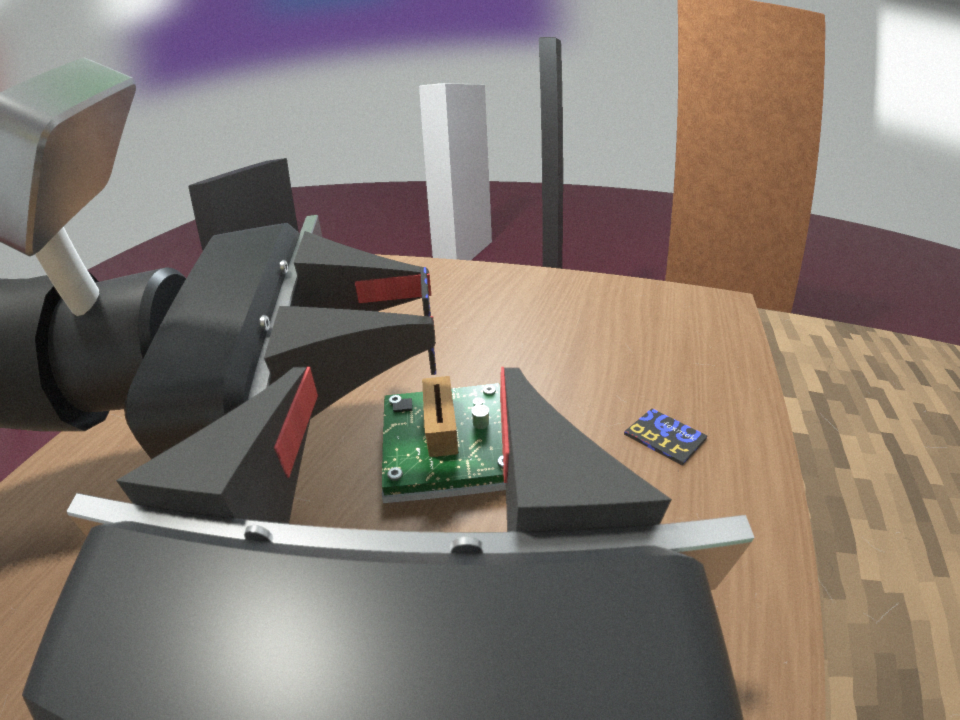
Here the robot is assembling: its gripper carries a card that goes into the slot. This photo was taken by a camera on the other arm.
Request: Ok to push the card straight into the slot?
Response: Yes. It's lined up and straight, so push it straight in.

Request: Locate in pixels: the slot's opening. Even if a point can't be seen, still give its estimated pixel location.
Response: (438,402)

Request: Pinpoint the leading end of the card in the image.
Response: (432,355)

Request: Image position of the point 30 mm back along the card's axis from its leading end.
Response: (424,286)

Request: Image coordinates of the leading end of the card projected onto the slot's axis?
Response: (432,355)

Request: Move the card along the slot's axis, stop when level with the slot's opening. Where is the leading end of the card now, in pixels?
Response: (437,403)
